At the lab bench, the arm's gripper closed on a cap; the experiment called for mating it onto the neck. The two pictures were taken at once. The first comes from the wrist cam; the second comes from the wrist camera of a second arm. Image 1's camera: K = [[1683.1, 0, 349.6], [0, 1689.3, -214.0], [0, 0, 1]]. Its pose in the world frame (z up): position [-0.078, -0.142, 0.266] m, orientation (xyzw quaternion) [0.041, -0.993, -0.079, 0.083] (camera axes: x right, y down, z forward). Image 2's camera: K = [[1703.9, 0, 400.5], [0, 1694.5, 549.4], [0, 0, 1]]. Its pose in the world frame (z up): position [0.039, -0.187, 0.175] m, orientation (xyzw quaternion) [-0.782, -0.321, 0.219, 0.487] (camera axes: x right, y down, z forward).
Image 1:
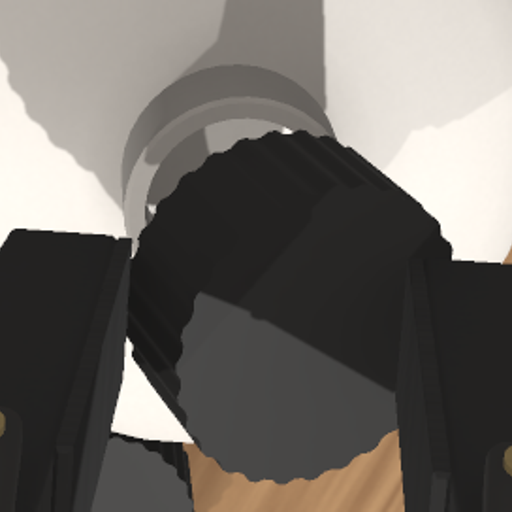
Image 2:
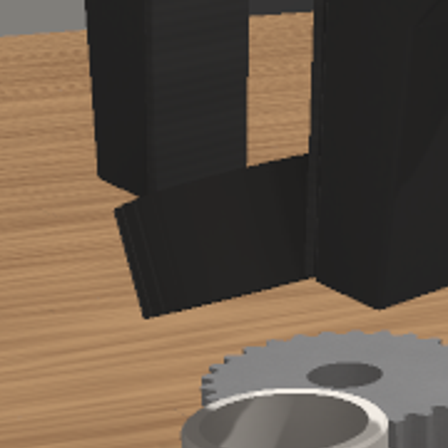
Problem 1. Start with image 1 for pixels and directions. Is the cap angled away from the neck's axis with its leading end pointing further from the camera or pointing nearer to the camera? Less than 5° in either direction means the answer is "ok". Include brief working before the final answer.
Leading end at (262, 271)
10 mm back along its center line: (313, 324)
If it were straight, that would be at (275, 323)
The difference has a component of 14.7 px further from the camera
At about 10.74 px/mm, that's 14.7 / 10.74 = 1.4 mm
Its tail end leans asin(1.4 / 10) = 8° that way, so its leading end points nearer to the camera
Answer: Nearer
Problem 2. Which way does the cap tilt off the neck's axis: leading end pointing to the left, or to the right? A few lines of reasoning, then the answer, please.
Leading end at (262, 271)
10 mm back along its center line: (313, 324)
If it were straight, that would be at (275, 323)
The difference has a component of 37.5 px to the right
At about 11.69 px/mm, that's 37.5 / 11.69 = 3.2 mm
Its tail end leans asin(3.2 / 10) = 19° that way, so its leading end points to the left
Answer: Left
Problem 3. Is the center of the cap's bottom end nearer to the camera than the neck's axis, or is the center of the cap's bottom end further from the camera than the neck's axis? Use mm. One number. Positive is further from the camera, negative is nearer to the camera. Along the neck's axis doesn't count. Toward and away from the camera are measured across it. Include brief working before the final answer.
Image 1: leading end at (262, 271), neck at (240, 209)
Image 2: leading end at (267, 288), neck at (284, 422)
Let g be the gap along the axis, d the offset away from image 1's camera, and s the offset to the right in image 1
s ≈ 0.7 mm
In image 1 it looks 5.9 mm out along the axis: 0.41 g + 0.91 d = 5.9
In image 2 it looks 14.6 mm out along the axis: 0.93 g + 0.3 d + 0.2 s = 14.6
Solving: g = 15.7 mm, d = -0.6 mm
Answer: -0.6
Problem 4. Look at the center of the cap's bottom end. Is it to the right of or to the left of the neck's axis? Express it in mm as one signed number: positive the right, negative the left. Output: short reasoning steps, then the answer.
Leading end at (262, 271), neck at (240, 209)
Gap along the axis ≈ 15.7 mm
Pushed straight on, it lands at (245, 202)
Its miss has a component of 6.9 px to the right
Scale that way ≈ 10.01 px/mm
Offset = 6.9 / 10.01 = 0.7 mm
Answer: 0.7
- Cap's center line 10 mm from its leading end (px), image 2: (243, 197)
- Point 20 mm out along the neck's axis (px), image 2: (273, 248)
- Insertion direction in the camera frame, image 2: [0.03, 0.90, 0.43]
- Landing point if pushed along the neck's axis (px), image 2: (276, 423)
